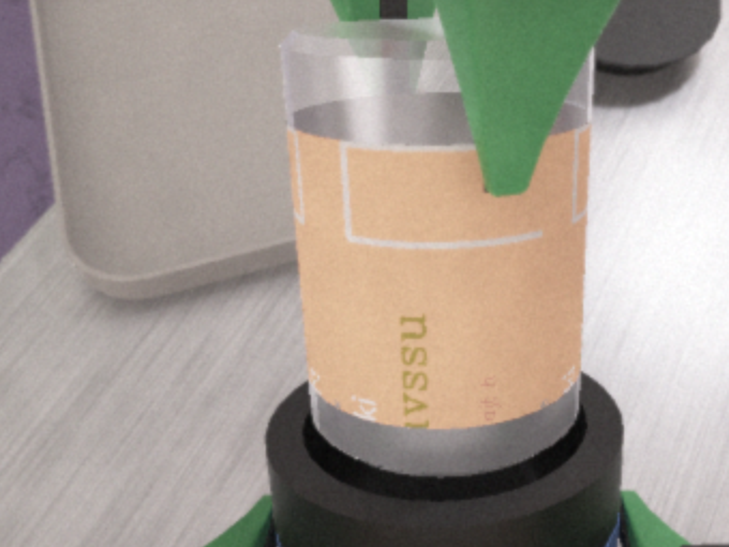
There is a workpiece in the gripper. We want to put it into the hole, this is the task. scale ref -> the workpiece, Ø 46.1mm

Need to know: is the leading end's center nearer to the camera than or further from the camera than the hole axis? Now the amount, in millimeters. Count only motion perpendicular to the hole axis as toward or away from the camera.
2.5 mm further
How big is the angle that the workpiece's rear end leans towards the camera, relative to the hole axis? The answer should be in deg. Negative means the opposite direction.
0
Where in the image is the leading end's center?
(446, 407)
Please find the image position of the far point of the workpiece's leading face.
(444, 355)
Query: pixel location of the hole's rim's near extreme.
(448, 501)
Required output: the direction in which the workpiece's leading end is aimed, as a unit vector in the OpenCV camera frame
[0.00, 0.93, 0.36]
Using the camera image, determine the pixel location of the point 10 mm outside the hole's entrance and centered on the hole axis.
(443, 364)
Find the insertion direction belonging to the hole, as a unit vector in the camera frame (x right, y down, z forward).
[0.01, 0.93, 0.36]
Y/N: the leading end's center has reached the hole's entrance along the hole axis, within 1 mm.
Yes
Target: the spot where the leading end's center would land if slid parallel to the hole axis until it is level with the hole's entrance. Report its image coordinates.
(446, 409)
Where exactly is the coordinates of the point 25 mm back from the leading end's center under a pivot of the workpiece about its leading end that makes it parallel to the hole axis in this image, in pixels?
(441, 274)
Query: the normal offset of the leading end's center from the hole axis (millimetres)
2.5
